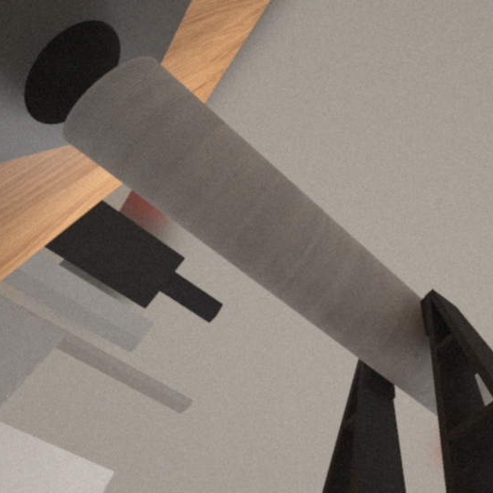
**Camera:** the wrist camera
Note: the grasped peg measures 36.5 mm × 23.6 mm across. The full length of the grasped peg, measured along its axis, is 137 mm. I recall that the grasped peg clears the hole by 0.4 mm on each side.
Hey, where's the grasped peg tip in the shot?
(114, 99)
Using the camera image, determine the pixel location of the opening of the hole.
(78, 74)
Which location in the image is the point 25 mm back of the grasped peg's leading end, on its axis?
(211, 178)
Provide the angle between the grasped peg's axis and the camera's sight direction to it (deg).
76
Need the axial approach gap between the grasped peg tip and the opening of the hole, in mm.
7
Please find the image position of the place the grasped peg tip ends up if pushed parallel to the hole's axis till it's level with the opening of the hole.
(82, 77)
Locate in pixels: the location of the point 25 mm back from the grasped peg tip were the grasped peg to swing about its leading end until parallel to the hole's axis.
(217, 169)
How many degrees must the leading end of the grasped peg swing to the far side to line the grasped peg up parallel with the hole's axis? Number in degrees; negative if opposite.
2
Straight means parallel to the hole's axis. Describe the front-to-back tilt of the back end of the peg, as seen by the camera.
Leaning away from the camera
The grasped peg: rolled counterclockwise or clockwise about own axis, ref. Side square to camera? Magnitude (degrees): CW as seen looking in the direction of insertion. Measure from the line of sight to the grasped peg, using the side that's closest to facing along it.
27° counterclockwise
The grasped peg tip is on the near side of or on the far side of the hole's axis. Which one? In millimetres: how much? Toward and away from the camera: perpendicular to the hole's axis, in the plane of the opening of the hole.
2 mm to the far side
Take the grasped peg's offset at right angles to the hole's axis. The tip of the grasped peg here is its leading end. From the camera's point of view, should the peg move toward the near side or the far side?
Toward the near side.
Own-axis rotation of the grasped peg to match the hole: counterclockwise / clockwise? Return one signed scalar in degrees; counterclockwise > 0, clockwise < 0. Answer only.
-10
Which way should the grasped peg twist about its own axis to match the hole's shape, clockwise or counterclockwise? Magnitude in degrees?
10° clockwise
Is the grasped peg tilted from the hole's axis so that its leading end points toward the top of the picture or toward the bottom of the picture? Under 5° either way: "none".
Up
